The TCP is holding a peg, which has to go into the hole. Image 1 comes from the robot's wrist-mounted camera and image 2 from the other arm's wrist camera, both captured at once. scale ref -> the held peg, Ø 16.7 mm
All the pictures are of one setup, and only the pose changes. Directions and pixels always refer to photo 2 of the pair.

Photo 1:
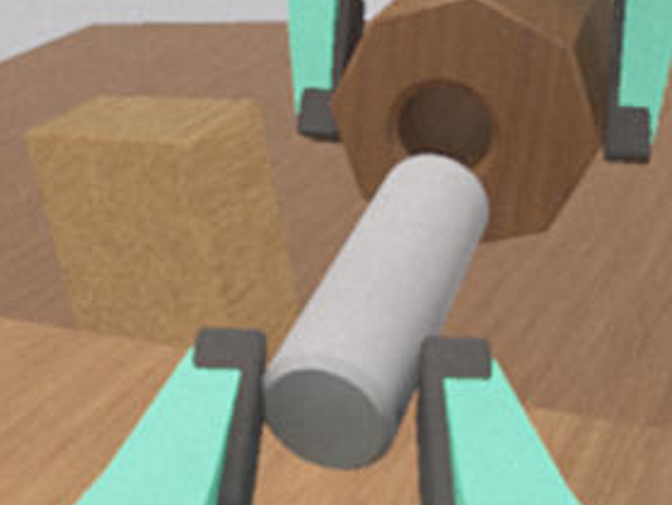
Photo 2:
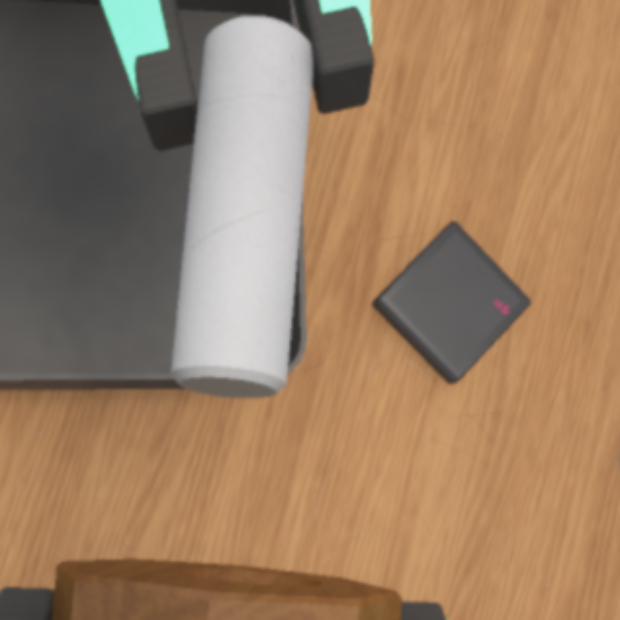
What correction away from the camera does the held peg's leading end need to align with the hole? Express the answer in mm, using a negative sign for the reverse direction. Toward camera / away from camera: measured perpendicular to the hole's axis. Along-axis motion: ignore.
-0.5
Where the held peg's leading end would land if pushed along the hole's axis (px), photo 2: (211, 573)
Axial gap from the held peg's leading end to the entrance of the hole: 26.8 mm

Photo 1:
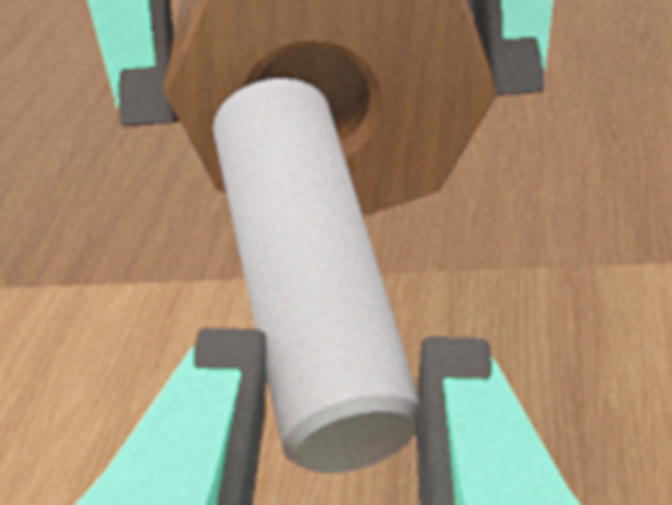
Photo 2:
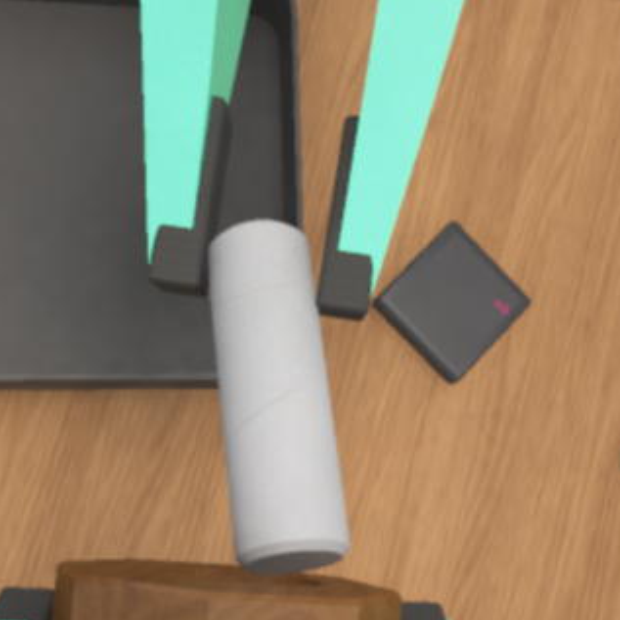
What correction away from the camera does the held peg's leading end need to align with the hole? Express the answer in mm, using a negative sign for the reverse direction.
-0.4
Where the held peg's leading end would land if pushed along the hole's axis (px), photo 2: (292, 580)
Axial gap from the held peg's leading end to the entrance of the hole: 2.5 mm

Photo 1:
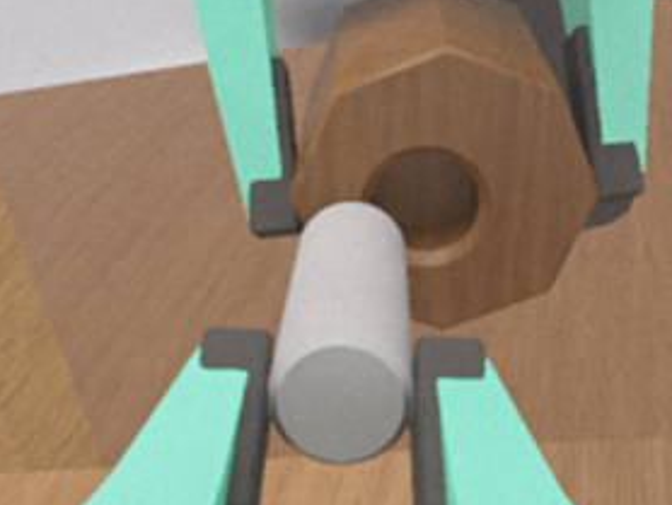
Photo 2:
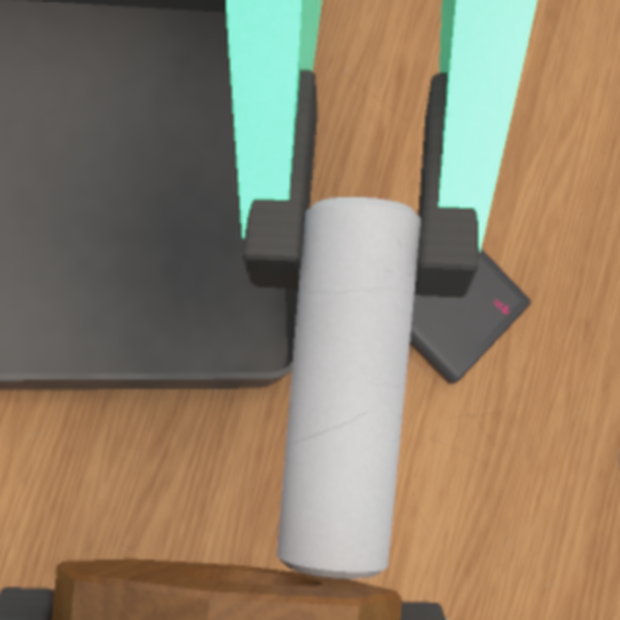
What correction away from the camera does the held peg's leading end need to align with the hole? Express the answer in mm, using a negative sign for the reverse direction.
-6.6
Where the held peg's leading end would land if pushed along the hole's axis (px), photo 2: (330, 580)
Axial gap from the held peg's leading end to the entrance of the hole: 1.9 mm

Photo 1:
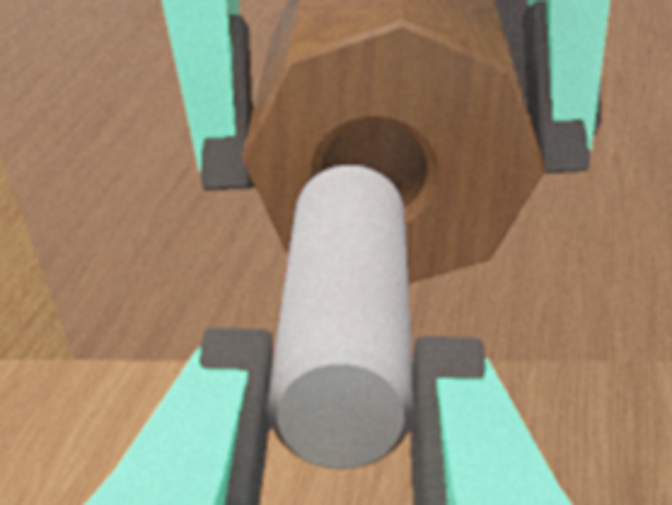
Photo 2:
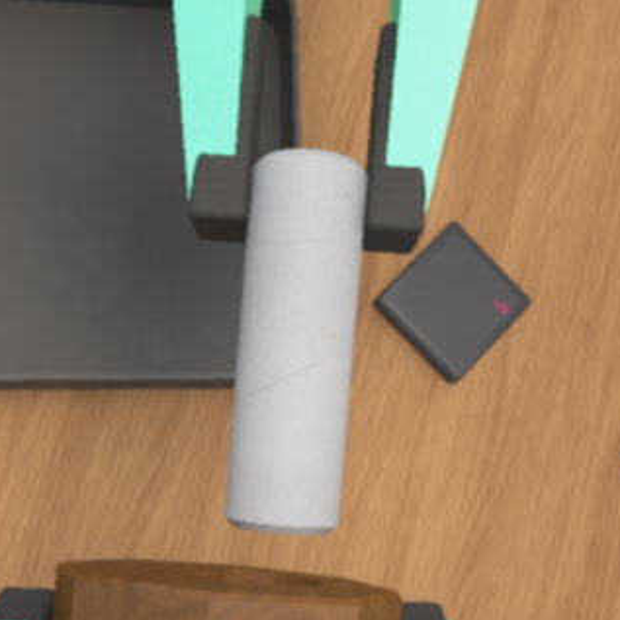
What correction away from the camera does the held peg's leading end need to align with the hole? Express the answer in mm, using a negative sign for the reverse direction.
-2.9
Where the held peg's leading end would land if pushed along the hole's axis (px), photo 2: (276, 577)
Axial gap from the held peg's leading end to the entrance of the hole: 7.1 mm

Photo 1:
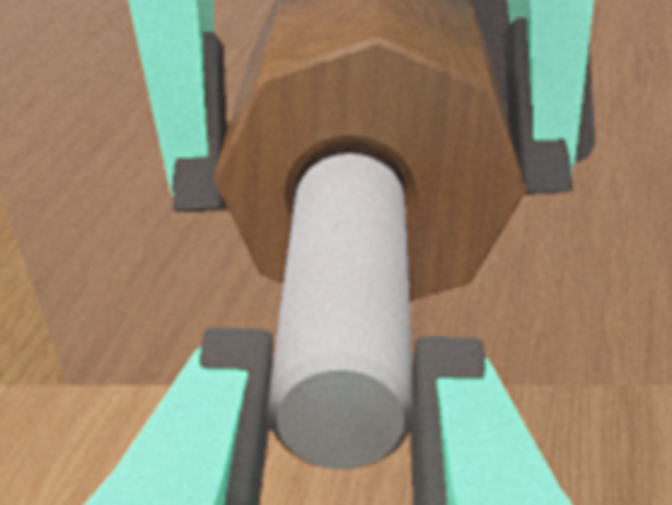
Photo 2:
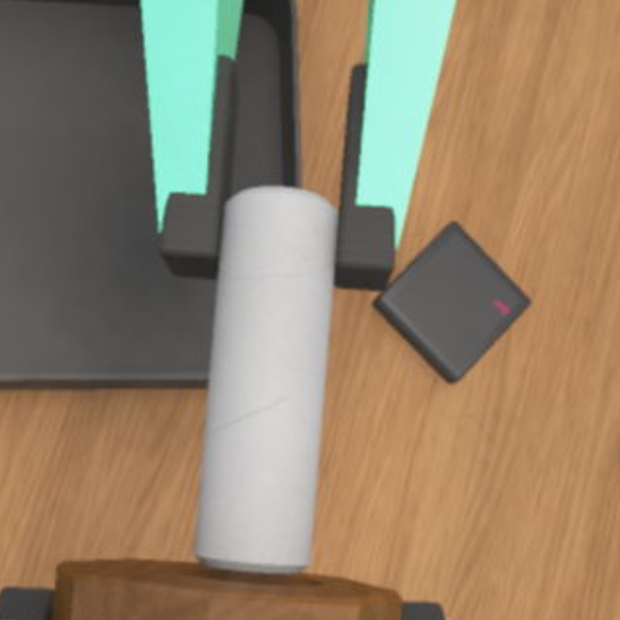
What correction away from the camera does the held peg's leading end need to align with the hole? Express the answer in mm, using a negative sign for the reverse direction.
0.0
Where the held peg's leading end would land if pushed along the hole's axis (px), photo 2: (250, 576)
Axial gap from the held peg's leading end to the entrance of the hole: 1.3 mm
